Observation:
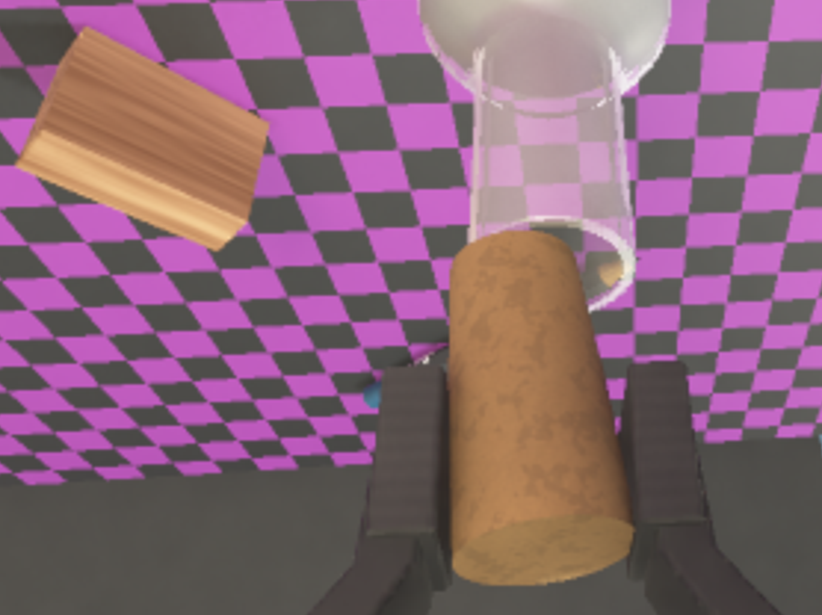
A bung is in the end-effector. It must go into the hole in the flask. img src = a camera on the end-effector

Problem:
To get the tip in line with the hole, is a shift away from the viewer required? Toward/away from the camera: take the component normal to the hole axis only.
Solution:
Yes

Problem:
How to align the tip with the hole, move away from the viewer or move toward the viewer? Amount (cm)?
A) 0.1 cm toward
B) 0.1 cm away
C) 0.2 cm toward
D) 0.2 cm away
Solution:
D

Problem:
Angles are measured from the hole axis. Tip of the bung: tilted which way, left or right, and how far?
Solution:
5.6° to the left

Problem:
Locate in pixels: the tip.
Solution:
(514, 270)

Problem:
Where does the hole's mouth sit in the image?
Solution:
(552, 271)

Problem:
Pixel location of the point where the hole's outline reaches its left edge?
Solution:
(480, 272)

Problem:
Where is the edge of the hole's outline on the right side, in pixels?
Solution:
(623, 271)

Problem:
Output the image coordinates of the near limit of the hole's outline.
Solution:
(553, 225)

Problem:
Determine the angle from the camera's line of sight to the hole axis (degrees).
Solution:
52.9

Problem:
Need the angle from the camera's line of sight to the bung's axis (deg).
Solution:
52.8

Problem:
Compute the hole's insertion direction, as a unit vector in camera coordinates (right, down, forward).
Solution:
[-0.08, -0.82, 0.57]

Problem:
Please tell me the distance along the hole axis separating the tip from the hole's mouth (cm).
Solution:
0.1

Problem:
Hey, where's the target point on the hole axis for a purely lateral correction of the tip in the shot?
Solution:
(552, 277)

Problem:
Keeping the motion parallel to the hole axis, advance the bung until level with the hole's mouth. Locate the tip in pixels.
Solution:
(514, 264)
